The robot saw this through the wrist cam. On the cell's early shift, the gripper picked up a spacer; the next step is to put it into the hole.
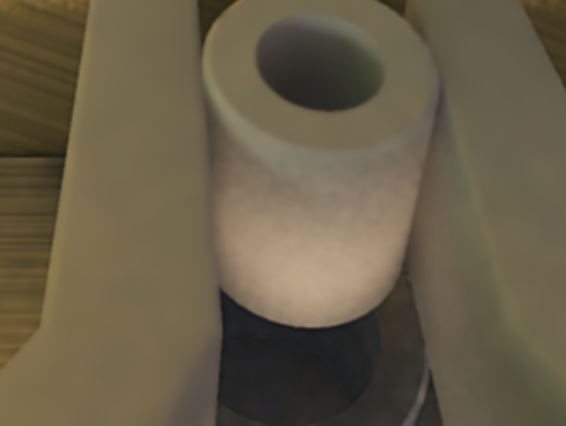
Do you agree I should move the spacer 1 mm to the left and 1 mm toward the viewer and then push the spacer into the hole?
Yes. It's already straight, so go ahead.
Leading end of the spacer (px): (298, 228)
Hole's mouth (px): (277, 324)
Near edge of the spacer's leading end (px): (286, 324)
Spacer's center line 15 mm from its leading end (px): (318, 71)
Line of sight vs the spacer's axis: 36.3°
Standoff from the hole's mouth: 9 mm
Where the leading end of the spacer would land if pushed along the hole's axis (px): (287, 310)
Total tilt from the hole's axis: 0.0°
